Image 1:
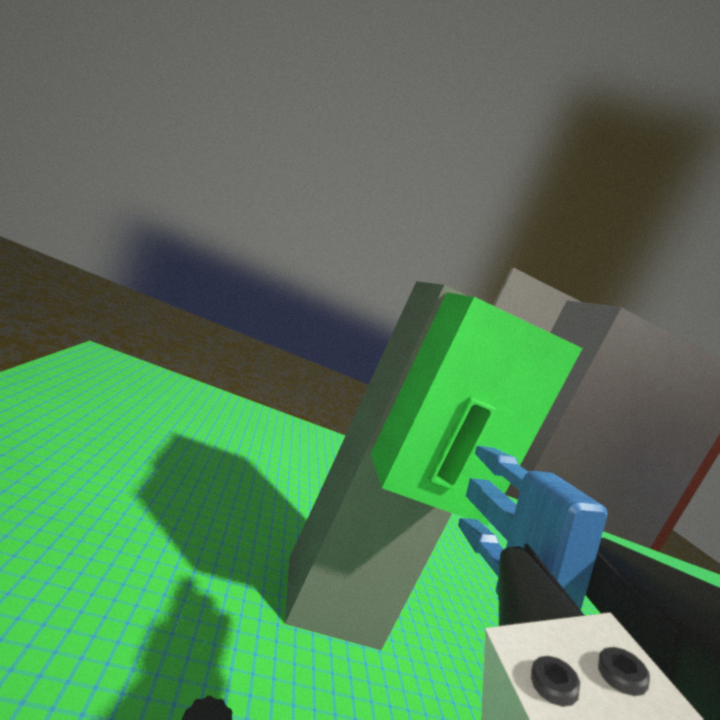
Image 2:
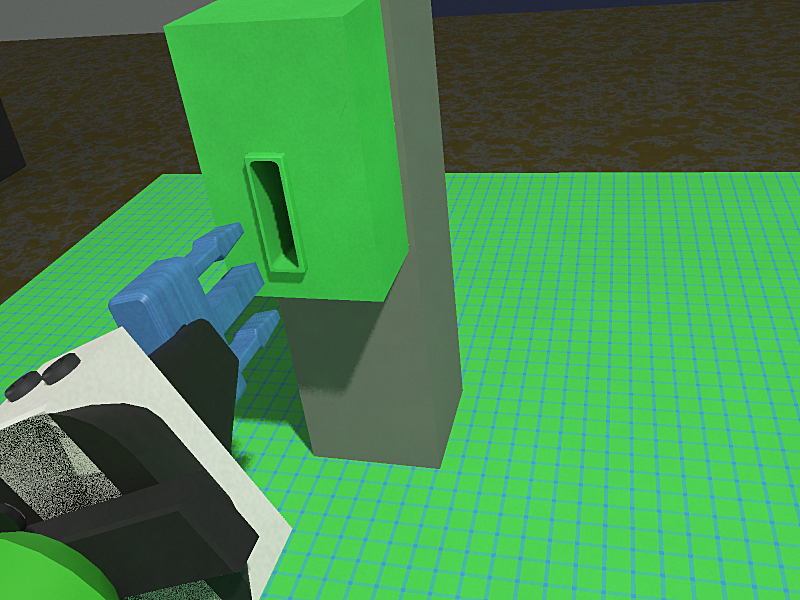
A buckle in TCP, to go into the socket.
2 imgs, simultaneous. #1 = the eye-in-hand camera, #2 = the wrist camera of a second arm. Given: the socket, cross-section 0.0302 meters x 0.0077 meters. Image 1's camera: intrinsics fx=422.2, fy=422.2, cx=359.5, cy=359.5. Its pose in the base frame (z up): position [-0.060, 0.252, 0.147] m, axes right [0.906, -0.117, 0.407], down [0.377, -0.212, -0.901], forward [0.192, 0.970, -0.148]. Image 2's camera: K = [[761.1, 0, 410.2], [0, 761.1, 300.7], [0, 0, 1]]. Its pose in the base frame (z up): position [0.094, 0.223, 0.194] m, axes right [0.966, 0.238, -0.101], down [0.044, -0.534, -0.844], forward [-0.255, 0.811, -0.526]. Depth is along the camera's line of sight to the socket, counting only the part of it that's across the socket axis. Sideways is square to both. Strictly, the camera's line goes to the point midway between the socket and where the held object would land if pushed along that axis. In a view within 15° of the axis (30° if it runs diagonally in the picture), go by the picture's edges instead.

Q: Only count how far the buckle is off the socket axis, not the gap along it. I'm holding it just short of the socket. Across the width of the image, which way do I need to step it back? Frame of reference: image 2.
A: To the left.
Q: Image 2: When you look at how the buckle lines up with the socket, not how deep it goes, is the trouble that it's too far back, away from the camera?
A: Yes
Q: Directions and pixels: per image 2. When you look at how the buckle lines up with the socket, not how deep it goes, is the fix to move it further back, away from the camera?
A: No
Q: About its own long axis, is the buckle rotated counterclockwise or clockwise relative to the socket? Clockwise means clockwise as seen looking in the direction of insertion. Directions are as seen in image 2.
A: Counterclockwise
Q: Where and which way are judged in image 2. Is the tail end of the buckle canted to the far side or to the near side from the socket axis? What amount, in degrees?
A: Near side, 5°
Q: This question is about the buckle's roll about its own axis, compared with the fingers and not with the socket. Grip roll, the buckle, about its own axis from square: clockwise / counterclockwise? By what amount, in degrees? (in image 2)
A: Clockwise, 13°
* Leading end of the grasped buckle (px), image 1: [476, 487]
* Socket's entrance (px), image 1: [463, 445]
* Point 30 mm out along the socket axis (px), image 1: [501, 490]
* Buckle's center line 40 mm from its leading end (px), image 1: [563, 571]
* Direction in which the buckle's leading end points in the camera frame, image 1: [-0.19, -0.15, 0.97]
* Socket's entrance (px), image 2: [274, 217]
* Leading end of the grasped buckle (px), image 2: [249, 274]
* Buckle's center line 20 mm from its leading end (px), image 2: [213, 315]
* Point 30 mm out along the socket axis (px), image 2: [222, 278]
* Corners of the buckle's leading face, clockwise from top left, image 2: [215, 227], [240, 221], [281, 319], [257, 323]
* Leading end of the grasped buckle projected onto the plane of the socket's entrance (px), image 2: [279, 237]
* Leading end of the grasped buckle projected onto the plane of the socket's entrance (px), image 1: [455, 460]
